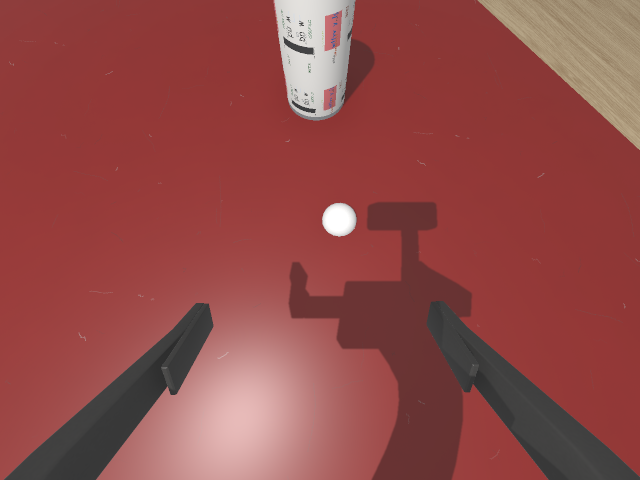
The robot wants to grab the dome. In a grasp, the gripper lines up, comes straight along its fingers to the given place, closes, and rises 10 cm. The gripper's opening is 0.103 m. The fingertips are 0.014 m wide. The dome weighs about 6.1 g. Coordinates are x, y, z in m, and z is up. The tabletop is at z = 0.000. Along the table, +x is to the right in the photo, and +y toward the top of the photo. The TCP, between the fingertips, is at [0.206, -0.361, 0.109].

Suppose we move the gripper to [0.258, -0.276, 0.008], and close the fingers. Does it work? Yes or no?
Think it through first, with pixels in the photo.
Open fingertips: [320, 222] and [428, 222]
Their height above the table: 0.008 m
Way in: clear.
The fingers overlap it by 0.008 m from their tips.
They meet a corner or a slope.
That's too steep for friction to hold.
Answer: No

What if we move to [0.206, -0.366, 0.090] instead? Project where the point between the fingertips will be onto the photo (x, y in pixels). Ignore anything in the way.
[320, 323]

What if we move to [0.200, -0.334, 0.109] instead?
[308, 257]

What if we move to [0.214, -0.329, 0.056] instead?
[331, 266]

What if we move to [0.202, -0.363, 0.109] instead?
[312, 318]

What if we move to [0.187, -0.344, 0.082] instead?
[289, 283]

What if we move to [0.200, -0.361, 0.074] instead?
[310, 314]

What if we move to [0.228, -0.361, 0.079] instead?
[358, 314]

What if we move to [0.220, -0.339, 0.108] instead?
[349, 267]
